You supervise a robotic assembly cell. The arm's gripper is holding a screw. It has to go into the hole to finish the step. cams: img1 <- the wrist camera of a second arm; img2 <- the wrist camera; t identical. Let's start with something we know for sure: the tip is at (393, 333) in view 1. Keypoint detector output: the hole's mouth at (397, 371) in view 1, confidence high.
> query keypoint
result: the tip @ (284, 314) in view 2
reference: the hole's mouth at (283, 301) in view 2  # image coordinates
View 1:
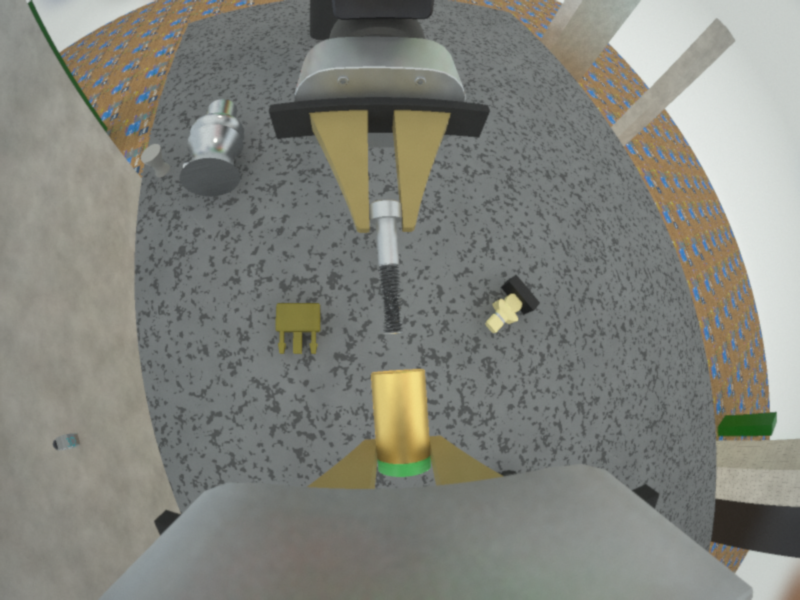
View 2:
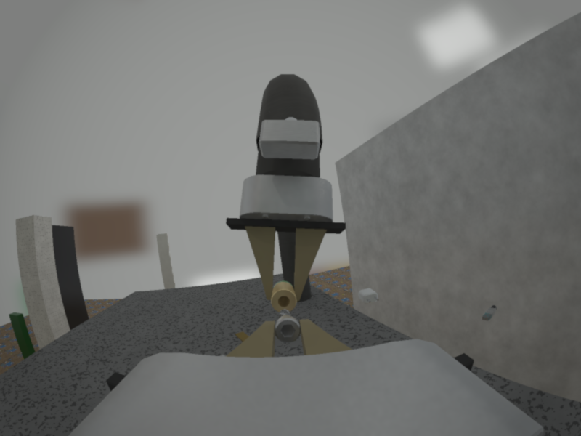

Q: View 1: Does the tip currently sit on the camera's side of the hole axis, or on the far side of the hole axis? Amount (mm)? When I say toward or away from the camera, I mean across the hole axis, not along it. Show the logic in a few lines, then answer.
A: View 1: tip at (393, 333), hole at (397, 371)
View 2: tip at (284, 314), hole at (283, 301)
Let g be the gap along the axis, d the offset away from view 1's camera, and s the offset to the right in view 1
s ≈ -0.6 mm
In view 1 it looks 13.9 mm out along the axis: 1.0 g + 0.04 d = 13.9
In view 2 it looks 9.1 mm out along the axis: 0.26 g + 0.96 d - 0.08 s = 9.1
Solving: g = 13.7 mm, d = 5.7 mm
So: far side, 5.7 mm

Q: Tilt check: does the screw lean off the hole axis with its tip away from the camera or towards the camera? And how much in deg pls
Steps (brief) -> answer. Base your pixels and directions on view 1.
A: If it were straight, the screw would be seen about 95° from end-on
It's seen about 85° from end-on
Its back end leans 95 - 85 = 10° towards the camera, so its tip points away from the camera
So: away, 10°
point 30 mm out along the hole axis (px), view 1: (391, 286)
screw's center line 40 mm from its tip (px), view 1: (386, 225)
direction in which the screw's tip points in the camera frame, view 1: [0.07, 1.00, -0.03]
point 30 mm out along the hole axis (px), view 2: (284, 314)
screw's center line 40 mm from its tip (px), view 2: (287, 327)
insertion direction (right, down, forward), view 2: [-0.04, 0.10, 0.99]
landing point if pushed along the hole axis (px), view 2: (284, 308)
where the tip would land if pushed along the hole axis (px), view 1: (396, 370)
